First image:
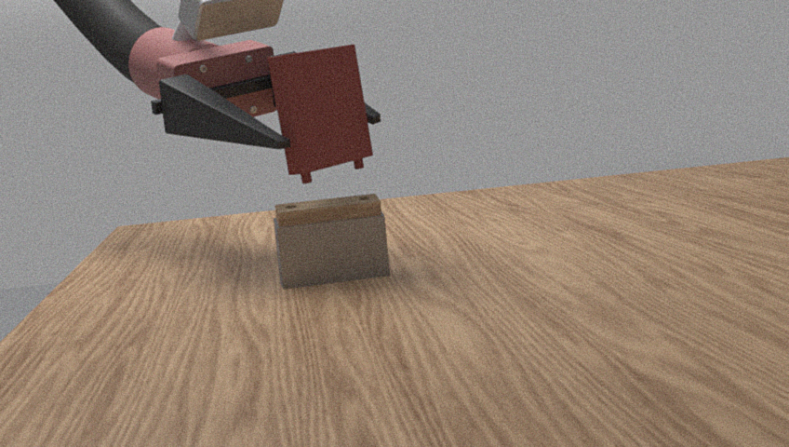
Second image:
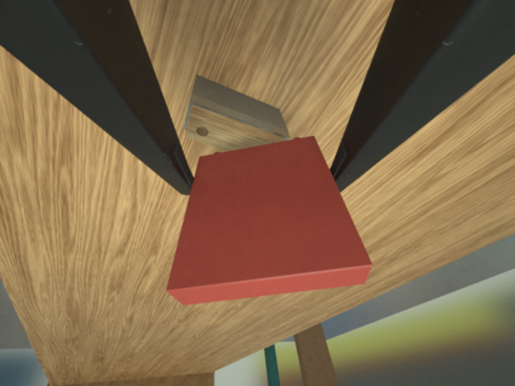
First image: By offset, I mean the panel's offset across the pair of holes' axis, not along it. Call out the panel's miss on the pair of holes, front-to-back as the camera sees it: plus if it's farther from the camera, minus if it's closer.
+11.7 mm
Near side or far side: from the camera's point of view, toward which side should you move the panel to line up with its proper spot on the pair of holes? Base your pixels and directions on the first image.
Near side
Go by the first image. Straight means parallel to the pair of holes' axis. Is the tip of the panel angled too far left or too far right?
Too far right
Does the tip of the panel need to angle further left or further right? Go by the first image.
Further left
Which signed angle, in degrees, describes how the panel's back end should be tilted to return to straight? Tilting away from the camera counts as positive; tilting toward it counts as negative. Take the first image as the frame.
-9°
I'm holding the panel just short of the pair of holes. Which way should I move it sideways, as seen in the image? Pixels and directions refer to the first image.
Left.
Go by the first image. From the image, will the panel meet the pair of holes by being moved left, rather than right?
Yes
